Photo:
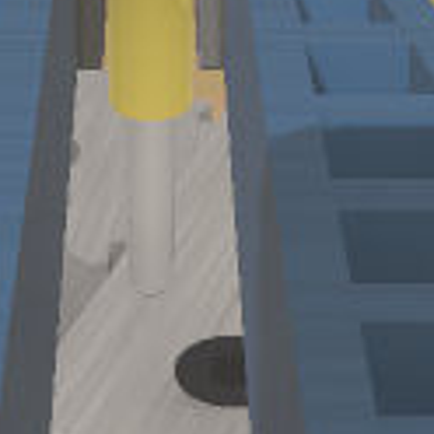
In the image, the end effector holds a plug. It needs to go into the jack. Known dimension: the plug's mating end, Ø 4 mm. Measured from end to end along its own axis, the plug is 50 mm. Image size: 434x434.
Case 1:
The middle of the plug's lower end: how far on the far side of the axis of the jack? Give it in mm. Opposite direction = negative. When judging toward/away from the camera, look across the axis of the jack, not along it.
9.5

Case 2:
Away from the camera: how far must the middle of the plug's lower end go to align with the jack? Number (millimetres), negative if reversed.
-9.5
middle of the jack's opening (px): (232, 371)
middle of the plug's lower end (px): (151, 286)
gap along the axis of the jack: 1.7 mm
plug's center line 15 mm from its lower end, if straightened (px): (151, 133)
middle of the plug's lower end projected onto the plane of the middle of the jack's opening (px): (151, 302)
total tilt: 0°
